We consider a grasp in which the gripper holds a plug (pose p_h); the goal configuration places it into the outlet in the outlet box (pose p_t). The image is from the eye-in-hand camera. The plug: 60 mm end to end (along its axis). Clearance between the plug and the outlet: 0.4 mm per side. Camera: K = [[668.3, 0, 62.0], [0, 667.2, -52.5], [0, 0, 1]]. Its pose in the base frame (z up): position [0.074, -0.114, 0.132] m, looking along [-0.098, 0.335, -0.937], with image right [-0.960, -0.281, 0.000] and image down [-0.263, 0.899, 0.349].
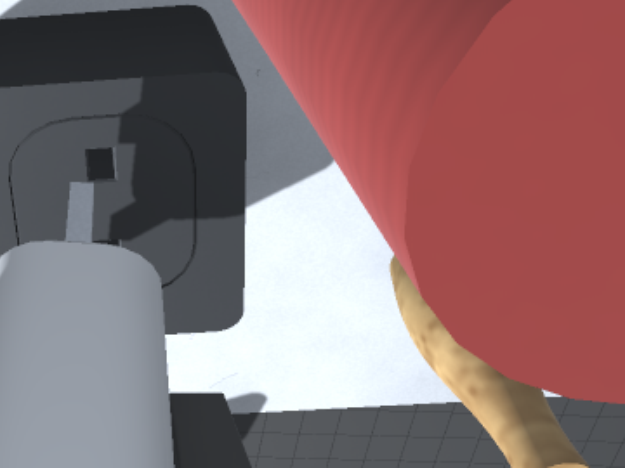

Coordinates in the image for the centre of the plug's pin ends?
[81, 240]
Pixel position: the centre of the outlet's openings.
[104, 211]
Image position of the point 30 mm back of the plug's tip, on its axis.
[70, 411]
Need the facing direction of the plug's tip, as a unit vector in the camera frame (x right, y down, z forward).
[0.08, -0.40, 0.91]
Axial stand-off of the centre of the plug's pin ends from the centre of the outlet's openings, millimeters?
8.6 mm
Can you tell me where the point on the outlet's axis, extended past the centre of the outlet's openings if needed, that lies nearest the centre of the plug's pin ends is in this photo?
[107, 245]
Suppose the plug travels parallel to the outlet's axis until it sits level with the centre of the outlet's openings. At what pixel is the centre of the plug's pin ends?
[80, 206]
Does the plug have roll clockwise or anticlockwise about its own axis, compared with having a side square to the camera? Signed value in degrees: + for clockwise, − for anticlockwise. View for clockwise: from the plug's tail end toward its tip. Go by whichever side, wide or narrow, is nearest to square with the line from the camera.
-2
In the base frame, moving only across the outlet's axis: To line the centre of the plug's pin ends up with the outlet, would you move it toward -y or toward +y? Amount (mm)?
-y, 0.2 mm
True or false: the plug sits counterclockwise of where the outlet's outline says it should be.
False.
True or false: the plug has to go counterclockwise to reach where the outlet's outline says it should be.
True.
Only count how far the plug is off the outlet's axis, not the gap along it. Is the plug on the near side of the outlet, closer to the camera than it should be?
Yes
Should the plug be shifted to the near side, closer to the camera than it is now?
No
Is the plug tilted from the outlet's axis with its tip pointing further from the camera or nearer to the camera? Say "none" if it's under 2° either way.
nearer
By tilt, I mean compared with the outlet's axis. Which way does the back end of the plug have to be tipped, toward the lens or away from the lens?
Toward the lens
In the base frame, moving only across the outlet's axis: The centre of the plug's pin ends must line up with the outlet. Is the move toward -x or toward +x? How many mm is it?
-x, 4.9 mm
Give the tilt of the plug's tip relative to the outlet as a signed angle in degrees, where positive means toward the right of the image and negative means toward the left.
+5°
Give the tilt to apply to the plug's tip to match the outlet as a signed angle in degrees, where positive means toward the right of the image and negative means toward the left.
-5°
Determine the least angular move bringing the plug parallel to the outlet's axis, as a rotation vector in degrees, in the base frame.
[5, -3, 0]
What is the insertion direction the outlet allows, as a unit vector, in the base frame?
[0.00, 0.00, -1.00]
